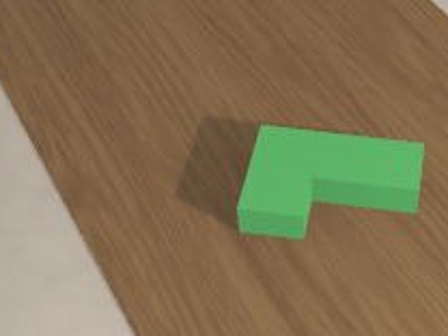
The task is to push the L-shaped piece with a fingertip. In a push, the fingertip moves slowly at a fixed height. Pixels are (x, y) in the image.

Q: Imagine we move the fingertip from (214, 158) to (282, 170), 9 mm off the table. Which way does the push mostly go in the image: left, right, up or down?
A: right

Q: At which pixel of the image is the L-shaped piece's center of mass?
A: (323, 176)

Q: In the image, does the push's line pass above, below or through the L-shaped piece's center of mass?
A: Through it

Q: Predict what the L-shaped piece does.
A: It slides along with almost no turn.
